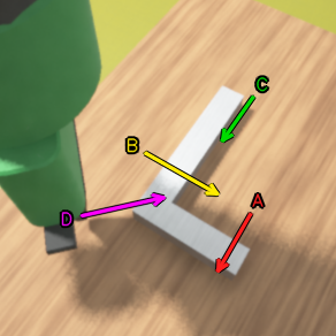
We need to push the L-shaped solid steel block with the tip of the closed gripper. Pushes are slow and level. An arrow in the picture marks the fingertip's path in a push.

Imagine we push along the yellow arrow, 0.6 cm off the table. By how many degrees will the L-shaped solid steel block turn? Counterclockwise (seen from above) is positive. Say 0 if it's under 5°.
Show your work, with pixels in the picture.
The push goes from (145, 153) to (217, 193).
In the picture, it goes mostly right.
The center of mass is at (194, 179).
The push's line passes through the center of mass.
Pushing right, through the center of mass, slides it with almost no turn.
Answer: 0
